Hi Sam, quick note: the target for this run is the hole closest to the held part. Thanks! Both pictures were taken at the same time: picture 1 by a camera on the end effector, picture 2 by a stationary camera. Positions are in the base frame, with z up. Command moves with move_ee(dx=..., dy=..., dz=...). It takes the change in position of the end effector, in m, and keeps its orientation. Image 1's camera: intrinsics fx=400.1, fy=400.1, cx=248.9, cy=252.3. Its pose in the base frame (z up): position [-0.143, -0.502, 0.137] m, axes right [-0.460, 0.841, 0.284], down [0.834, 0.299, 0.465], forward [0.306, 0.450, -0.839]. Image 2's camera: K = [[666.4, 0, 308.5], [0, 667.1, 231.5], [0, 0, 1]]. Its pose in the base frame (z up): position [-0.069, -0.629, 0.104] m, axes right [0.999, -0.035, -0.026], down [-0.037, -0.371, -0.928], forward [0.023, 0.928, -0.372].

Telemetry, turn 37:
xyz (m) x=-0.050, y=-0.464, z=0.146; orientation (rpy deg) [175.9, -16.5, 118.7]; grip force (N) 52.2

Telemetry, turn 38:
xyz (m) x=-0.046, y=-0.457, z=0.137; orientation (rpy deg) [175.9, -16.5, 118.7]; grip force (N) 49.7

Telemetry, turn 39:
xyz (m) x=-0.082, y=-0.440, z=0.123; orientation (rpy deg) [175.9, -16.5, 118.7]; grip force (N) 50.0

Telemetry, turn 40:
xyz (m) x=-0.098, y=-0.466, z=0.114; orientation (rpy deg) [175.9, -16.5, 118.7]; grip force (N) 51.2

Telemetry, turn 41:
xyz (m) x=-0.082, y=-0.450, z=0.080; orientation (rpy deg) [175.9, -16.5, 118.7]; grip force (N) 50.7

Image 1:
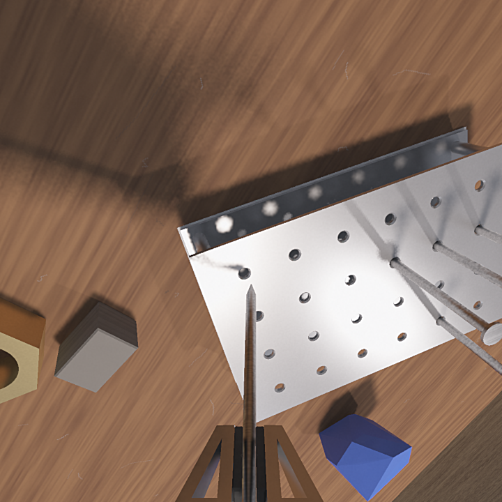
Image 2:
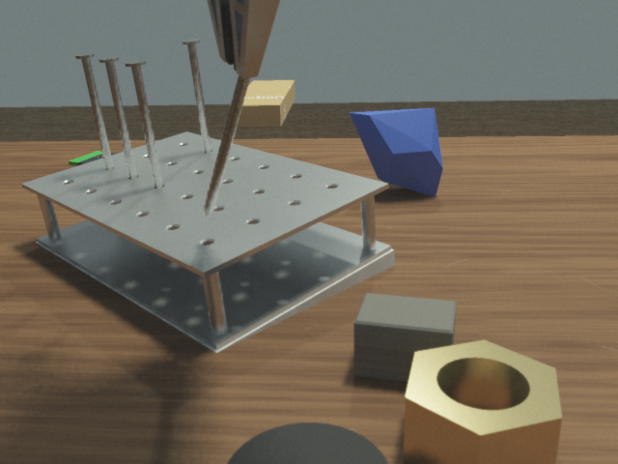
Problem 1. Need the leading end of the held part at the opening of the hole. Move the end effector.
move_ee(dx=0.000, dy=0.000, dz=-0.007)

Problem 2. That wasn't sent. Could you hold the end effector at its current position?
move_ee(dx=0.000, dy=0.000, dz=0.000)

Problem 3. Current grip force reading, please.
50.7 N

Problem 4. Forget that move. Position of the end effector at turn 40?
x=-0.098, y=-0.466, z=0.114
